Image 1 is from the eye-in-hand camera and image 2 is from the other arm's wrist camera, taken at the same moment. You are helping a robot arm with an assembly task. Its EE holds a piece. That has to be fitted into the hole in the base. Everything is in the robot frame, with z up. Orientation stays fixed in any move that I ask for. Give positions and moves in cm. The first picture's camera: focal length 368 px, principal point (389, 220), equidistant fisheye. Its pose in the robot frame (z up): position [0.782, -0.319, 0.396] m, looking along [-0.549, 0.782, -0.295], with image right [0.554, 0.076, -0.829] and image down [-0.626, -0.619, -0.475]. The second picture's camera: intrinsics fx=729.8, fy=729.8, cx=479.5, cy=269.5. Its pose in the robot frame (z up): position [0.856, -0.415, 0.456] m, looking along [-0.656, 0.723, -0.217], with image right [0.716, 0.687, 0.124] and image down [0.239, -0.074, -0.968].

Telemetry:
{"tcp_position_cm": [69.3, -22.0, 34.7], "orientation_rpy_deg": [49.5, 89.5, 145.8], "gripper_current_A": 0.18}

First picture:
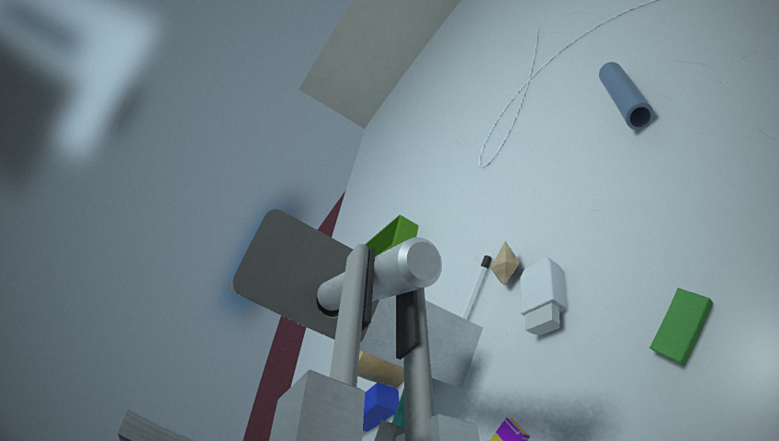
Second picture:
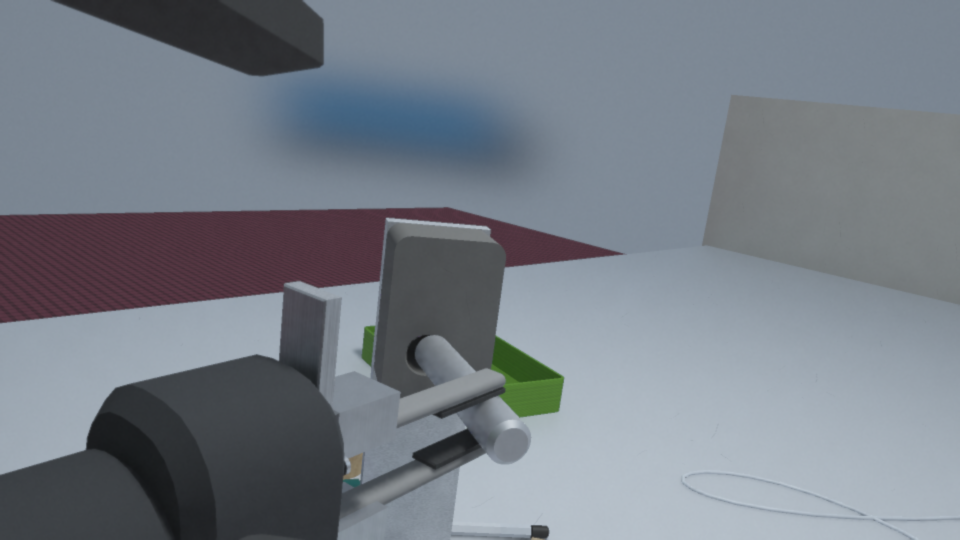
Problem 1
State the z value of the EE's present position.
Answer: 34.7
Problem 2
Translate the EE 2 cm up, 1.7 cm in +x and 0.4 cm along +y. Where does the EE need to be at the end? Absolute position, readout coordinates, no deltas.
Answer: [71.0, -21.6, 36.7]
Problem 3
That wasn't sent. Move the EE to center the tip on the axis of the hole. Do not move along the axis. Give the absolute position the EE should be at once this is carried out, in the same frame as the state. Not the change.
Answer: [69.3, -22.1, 34.3]
